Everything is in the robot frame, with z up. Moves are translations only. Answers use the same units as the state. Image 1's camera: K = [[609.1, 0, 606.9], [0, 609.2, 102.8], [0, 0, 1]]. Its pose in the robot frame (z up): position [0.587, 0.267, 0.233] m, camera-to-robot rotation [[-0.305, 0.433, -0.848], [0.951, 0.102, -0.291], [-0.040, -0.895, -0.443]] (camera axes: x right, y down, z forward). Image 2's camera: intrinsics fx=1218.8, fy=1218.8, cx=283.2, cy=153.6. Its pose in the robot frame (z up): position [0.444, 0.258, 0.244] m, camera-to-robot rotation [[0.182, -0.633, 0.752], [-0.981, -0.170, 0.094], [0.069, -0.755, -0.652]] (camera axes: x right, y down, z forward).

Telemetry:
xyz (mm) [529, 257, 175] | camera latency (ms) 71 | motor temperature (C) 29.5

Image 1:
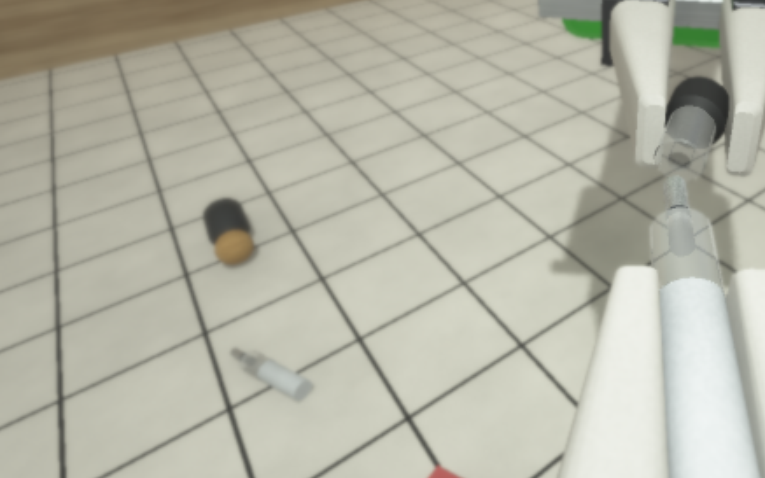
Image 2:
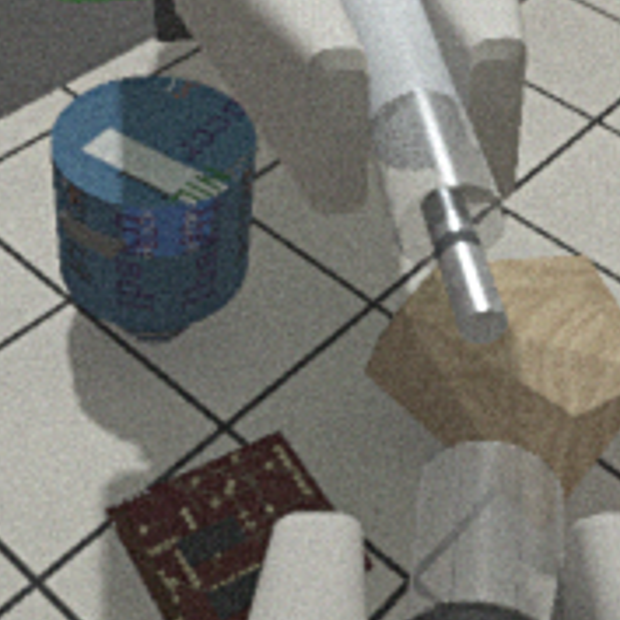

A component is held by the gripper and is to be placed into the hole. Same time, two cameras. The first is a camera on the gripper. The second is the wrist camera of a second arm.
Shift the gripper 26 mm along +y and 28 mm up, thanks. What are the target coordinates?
[529, 283, 203]
